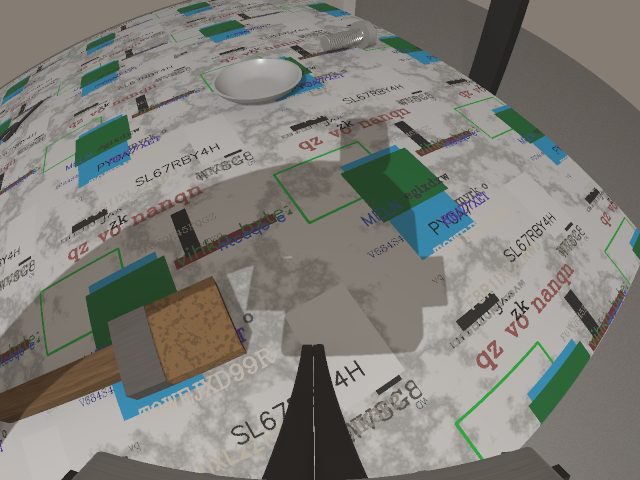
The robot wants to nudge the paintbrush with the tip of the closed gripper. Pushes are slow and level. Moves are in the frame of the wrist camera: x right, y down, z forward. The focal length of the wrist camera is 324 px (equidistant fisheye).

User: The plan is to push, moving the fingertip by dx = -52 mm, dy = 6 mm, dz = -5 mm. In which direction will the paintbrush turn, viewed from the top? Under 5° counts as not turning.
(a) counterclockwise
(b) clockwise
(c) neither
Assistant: c

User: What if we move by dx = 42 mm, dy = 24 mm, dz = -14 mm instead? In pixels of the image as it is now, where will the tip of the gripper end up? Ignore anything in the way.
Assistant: (396, 402)
